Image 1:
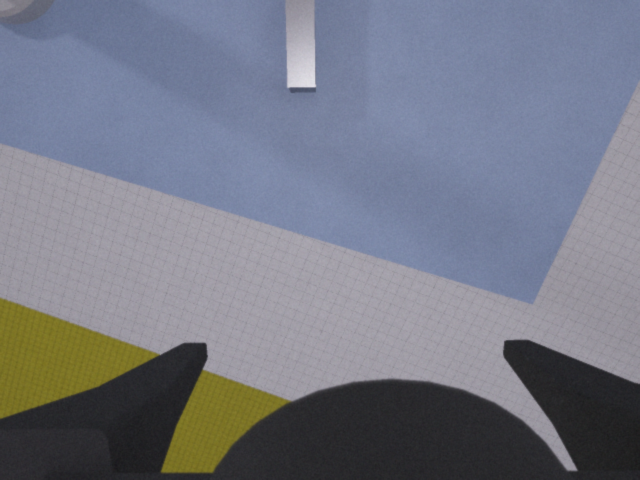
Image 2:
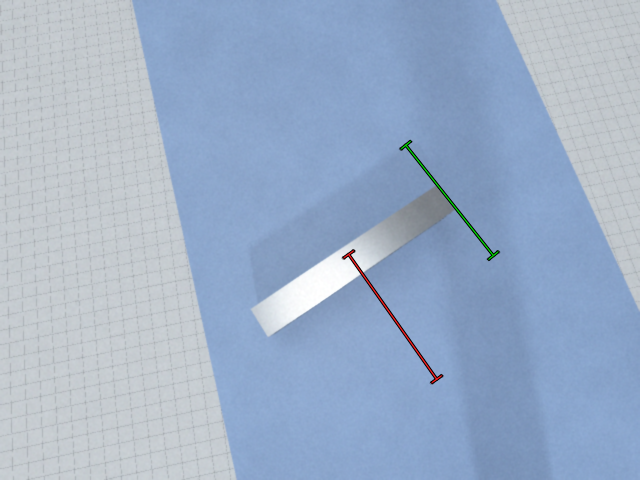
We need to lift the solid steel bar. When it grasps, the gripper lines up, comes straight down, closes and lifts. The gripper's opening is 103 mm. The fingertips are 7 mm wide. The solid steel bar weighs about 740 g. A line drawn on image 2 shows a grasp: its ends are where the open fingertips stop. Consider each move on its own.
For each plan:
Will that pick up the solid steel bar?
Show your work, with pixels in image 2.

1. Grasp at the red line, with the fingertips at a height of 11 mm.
Open fingertips: [348, 254] and [436, 379]
Way in: a finger hits the solid steel bar at [353, 247].
Answer: No.

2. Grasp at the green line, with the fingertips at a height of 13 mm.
Open fingertips: [405, 145] and [493, 255]
Way in: clear.
Between the pads: nothing. They close 5 mm to the side of it.
Answer: No.
